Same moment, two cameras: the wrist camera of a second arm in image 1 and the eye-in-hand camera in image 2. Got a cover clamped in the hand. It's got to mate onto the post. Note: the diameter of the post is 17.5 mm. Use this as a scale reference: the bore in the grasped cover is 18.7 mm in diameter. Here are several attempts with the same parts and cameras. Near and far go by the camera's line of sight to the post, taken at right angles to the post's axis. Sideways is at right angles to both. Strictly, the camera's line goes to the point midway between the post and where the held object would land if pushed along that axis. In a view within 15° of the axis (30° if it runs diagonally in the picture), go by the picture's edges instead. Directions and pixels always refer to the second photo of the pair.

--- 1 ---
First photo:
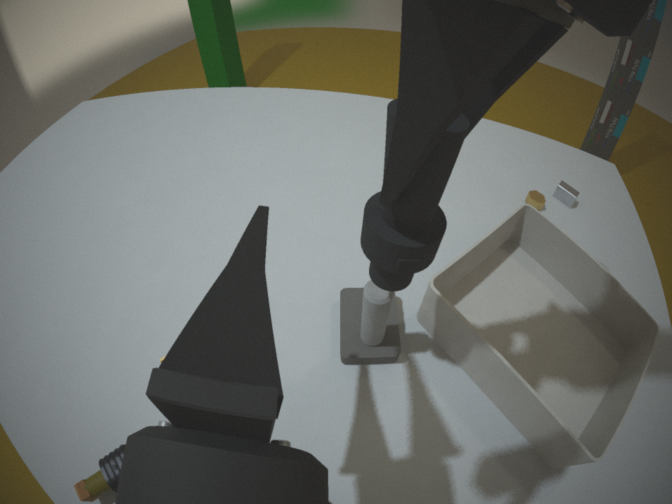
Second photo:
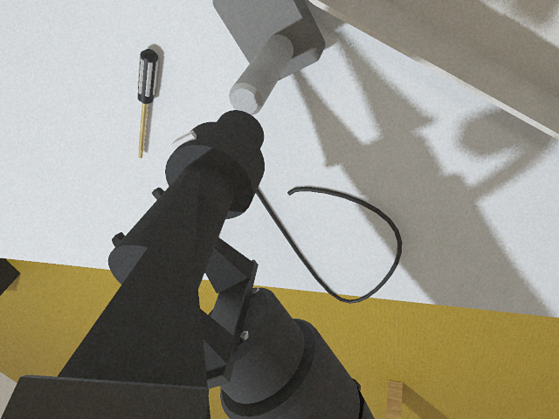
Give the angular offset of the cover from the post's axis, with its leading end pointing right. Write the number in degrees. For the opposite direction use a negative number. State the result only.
0

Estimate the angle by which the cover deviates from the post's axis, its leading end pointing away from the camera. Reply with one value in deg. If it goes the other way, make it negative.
+4

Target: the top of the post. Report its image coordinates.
(244, 101)

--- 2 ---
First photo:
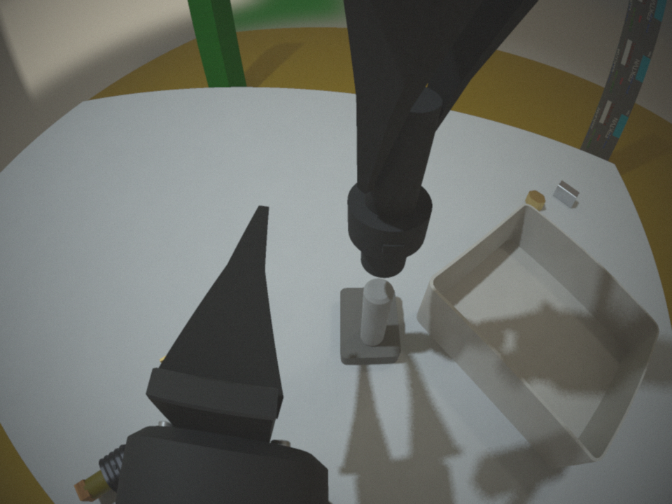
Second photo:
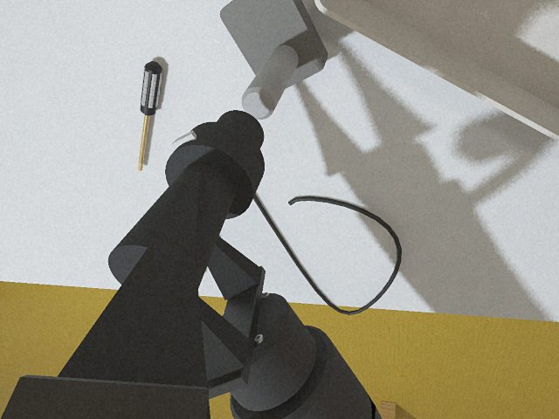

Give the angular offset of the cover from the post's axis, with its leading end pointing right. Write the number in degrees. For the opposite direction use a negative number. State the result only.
0

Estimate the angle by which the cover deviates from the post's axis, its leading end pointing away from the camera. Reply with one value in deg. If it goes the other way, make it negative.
0

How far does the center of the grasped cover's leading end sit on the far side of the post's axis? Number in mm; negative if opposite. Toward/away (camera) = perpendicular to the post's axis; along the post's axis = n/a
0.0

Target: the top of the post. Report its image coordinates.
(256, 105)

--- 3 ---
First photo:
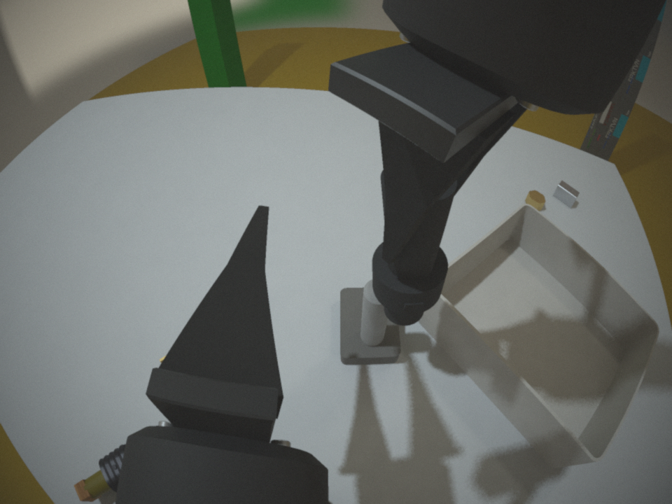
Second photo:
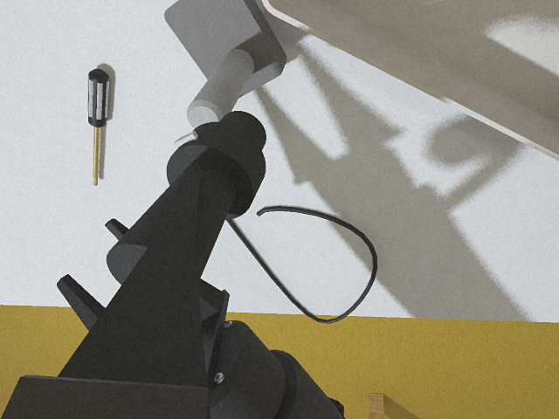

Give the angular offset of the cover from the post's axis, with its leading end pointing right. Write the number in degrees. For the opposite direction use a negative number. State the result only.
+5

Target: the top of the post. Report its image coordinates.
(203, 120)

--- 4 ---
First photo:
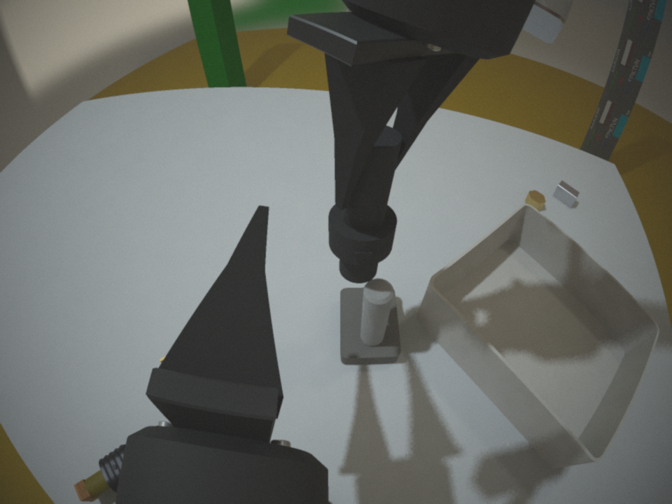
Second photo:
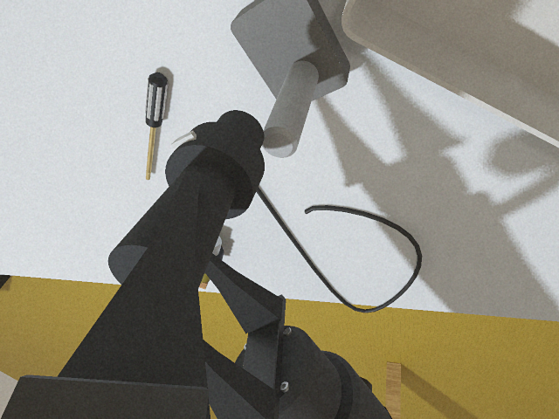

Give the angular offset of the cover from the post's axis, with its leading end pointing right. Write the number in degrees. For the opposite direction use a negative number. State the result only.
+2

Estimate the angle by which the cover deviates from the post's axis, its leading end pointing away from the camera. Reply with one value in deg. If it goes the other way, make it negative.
+5

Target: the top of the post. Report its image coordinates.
(277, 145)

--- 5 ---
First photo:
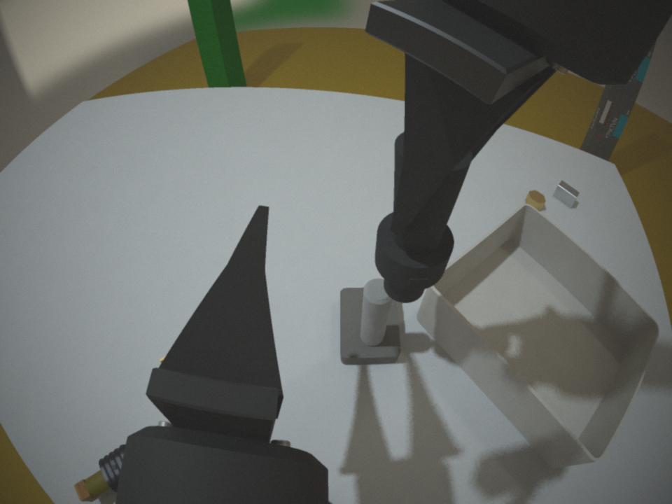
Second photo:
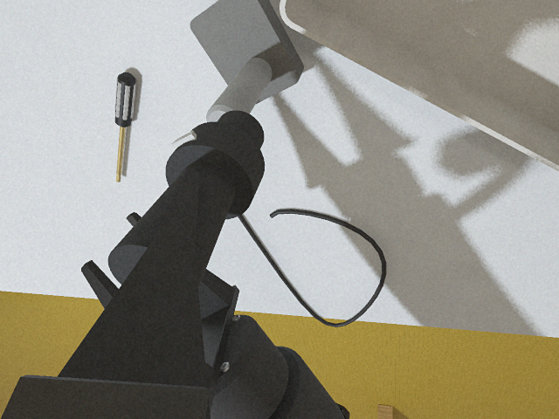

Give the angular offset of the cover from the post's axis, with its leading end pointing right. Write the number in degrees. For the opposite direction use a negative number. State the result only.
0

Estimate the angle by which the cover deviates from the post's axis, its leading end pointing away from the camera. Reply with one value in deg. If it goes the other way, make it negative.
0

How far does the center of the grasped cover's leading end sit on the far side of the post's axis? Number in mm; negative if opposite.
-9.3

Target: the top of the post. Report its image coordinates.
(221, 123)
